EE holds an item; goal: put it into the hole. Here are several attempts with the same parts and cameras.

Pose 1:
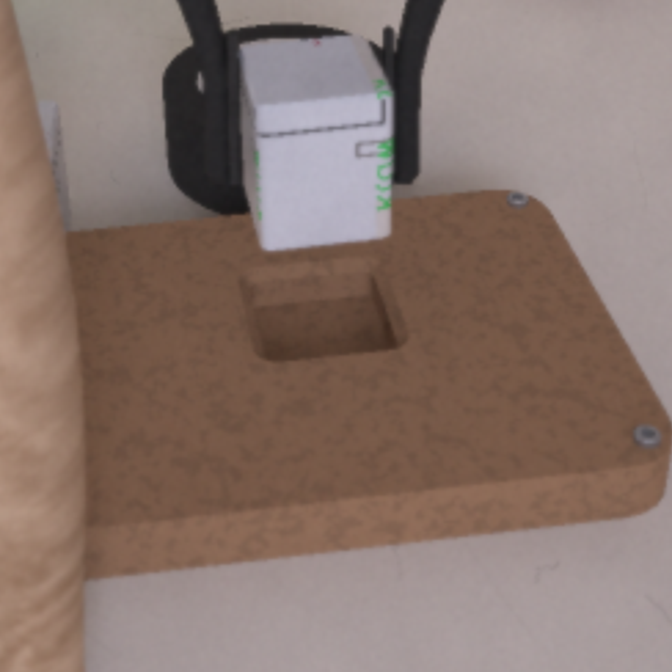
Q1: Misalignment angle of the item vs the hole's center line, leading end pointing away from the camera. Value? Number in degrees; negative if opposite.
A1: 0
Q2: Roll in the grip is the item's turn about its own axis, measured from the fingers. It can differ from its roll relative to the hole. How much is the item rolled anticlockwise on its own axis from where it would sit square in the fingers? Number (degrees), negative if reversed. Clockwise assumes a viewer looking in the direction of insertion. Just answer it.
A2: +11
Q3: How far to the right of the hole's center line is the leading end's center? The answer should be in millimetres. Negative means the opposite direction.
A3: -0.9
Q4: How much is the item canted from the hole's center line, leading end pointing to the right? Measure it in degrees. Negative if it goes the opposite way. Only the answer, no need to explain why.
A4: +1

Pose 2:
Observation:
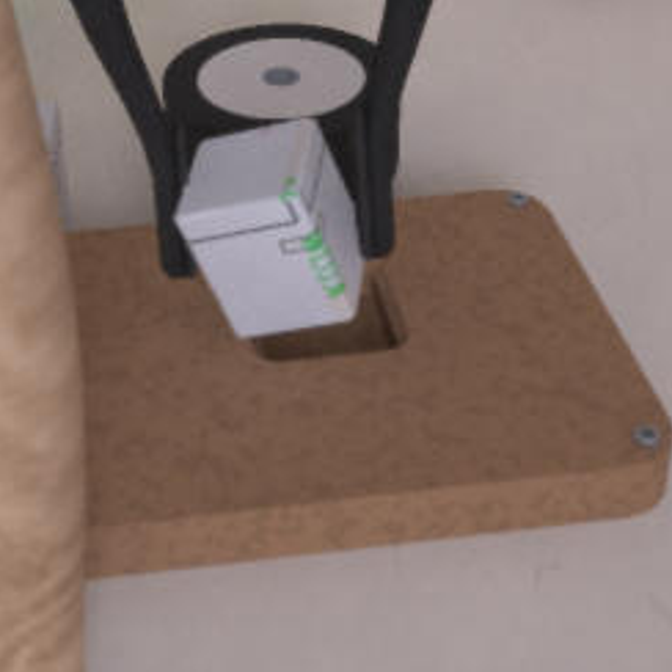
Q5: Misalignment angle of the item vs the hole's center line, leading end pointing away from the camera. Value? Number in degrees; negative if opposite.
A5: +3
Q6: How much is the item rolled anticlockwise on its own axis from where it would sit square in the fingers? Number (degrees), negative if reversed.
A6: -19
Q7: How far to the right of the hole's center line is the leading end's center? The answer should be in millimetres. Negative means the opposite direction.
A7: -3.1
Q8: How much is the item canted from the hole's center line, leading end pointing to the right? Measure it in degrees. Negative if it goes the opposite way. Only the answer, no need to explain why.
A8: +20

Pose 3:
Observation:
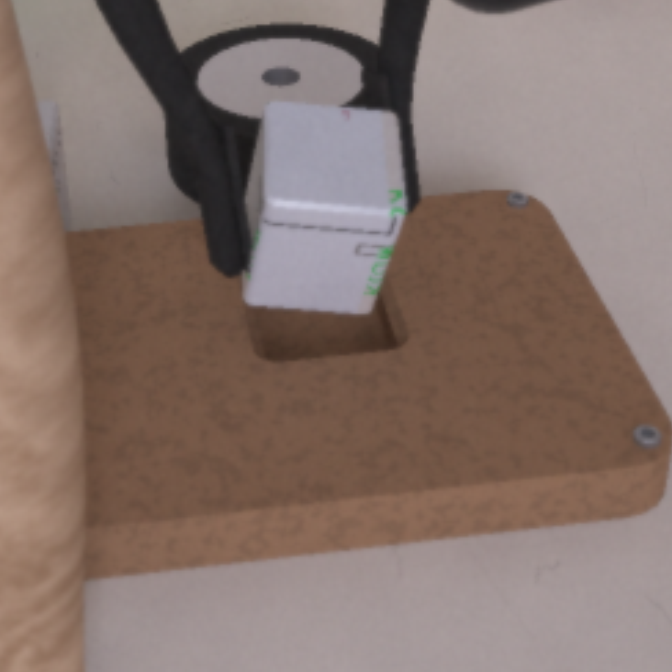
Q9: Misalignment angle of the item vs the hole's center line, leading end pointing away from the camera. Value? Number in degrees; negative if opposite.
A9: +17
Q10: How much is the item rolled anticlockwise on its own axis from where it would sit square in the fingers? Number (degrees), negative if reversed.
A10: -28
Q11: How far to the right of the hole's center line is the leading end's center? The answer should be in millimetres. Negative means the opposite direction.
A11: -2.7
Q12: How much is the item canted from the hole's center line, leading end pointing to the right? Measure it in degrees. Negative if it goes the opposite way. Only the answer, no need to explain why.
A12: -10

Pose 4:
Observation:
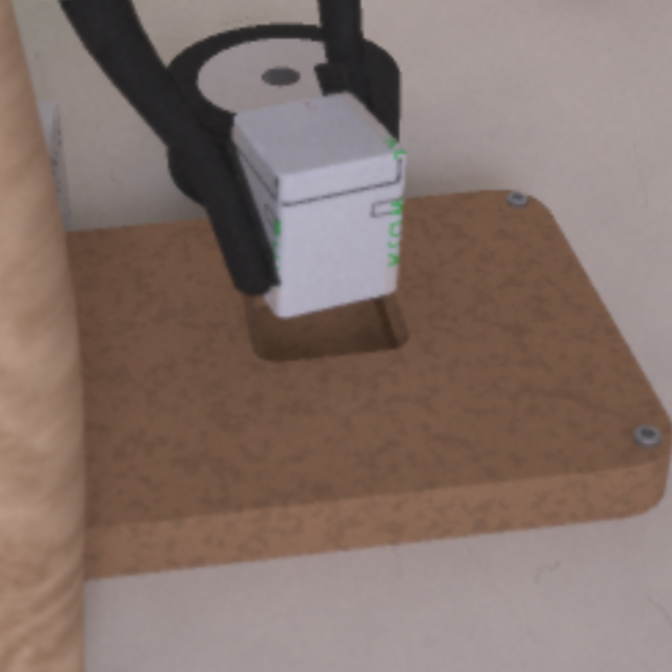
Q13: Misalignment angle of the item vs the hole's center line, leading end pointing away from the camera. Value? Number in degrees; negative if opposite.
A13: 0
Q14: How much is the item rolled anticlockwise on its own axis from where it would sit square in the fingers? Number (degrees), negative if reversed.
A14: -30
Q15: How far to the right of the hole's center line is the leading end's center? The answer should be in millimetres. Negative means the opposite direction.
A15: -1.4
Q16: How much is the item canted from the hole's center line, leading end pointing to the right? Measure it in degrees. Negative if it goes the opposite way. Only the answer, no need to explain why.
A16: -2

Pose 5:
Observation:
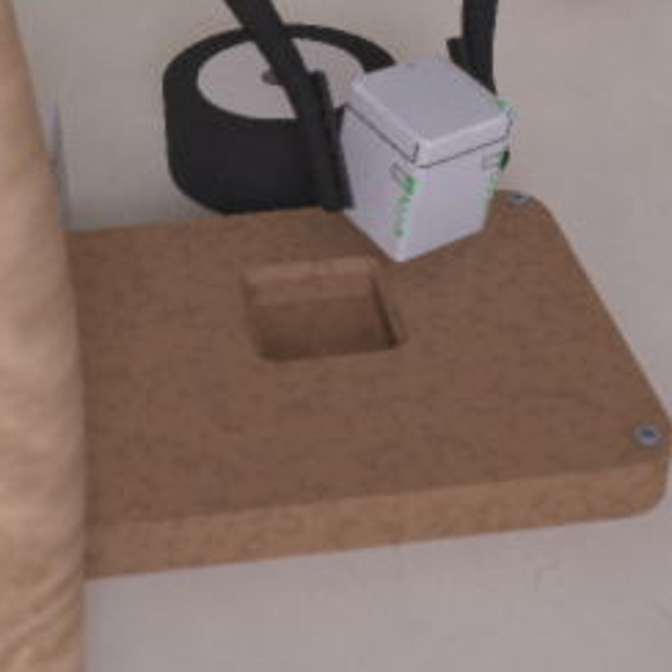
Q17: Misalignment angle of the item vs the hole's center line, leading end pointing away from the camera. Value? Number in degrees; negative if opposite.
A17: +5
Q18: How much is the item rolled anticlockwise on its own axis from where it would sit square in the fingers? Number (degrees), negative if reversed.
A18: +18
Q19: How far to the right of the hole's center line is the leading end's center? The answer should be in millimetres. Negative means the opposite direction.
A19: +15.4
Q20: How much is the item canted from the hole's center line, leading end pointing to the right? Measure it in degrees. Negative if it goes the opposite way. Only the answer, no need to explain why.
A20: -9

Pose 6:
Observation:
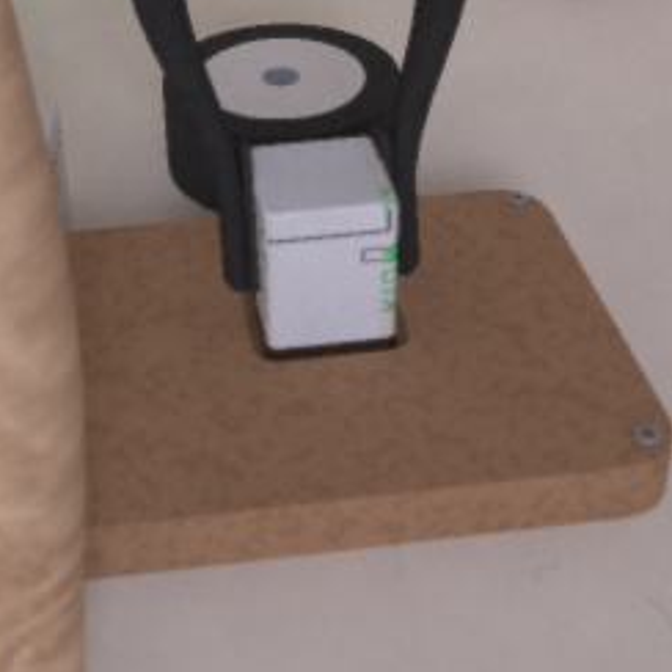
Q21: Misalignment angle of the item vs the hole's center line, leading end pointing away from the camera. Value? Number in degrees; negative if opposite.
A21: 0
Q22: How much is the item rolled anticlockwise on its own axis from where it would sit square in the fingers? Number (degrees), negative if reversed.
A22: 0
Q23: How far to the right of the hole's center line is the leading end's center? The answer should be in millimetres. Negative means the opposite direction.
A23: 0.0
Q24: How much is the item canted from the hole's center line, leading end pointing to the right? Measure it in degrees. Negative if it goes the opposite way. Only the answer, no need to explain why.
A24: 0

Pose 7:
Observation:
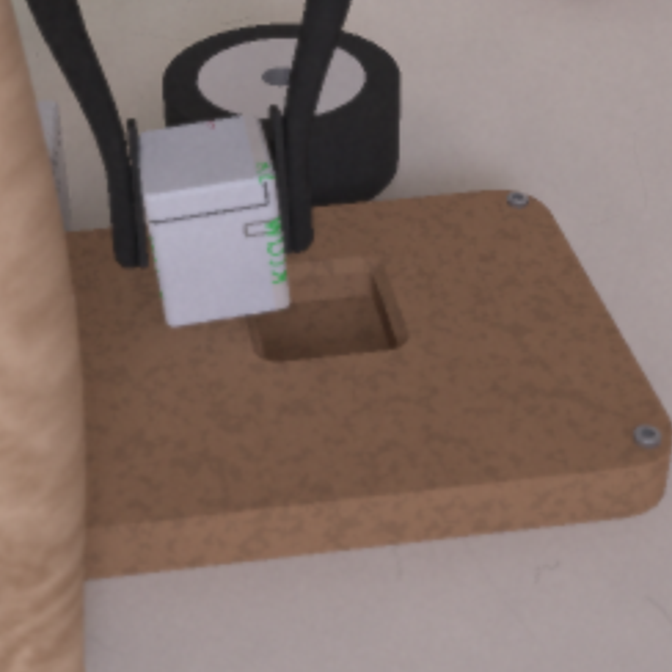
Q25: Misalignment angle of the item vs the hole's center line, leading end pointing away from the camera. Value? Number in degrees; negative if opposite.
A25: 0
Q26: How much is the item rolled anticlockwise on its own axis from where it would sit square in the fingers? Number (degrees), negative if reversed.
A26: 0
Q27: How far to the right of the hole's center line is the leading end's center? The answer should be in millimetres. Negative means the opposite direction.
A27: -18.0
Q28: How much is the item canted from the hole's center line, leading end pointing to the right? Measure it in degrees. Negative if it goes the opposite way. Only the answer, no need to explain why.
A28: +5

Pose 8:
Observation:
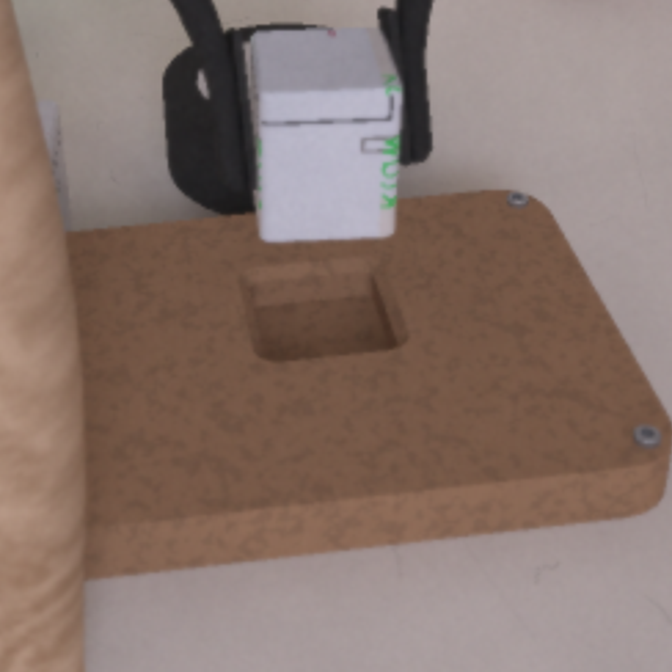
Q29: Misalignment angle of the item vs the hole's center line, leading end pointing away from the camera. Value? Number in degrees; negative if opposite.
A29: 0
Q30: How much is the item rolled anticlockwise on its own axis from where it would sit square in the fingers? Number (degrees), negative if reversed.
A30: -10
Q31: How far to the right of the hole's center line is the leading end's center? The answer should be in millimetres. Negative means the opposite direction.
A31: 0.0
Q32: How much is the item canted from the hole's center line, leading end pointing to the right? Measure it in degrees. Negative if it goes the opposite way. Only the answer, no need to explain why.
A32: -1
